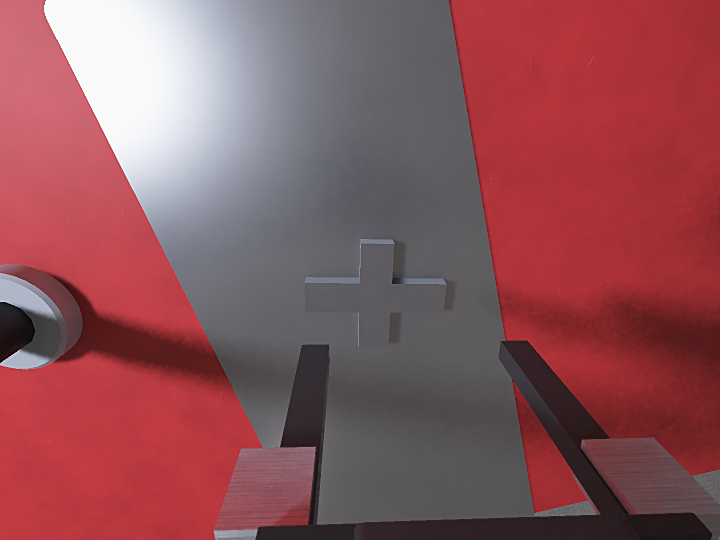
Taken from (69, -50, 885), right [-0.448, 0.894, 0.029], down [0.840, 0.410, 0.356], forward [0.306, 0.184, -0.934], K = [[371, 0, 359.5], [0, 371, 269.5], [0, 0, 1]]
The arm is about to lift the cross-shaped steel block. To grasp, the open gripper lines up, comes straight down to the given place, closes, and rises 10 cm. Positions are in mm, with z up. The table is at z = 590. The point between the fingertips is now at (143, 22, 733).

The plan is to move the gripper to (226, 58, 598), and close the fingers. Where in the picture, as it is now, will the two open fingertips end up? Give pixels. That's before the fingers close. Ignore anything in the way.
(334, 353) and (423, 351)

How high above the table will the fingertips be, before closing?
8 mm

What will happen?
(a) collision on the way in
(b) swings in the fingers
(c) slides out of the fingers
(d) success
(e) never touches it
e

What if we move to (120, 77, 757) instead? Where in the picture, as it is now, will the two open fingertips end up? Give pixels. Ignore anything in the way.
(467, 388) and (654, 384)

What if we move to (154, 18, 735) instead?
(311, 368) and (479, 365)

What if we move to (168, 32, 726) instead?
(327, 388) and (482, 385)

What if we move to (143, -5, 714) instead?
(284, 311) and (441, 308)
